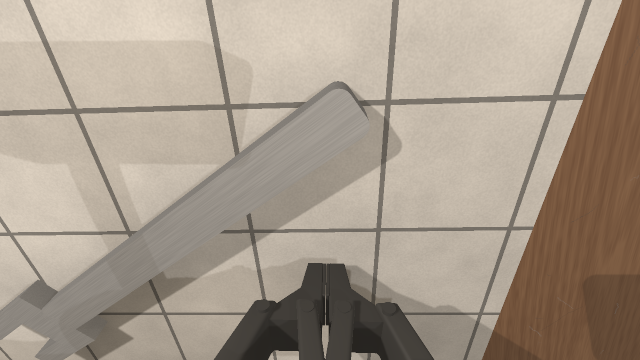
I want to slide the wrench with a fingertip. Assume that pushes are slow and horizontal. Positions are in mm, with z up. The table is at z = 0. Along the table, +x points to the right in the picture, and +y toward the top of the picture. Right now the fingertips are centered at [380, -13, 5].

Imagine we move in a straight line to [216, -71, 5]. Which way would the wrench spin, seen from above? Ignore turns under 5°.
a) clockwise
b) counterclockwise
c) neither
a

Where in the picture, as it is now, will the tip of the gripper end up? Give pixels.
[13, 349]

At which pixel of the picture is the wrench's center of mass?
[134, 261]

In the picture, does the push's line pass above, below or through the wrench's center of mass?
Below it
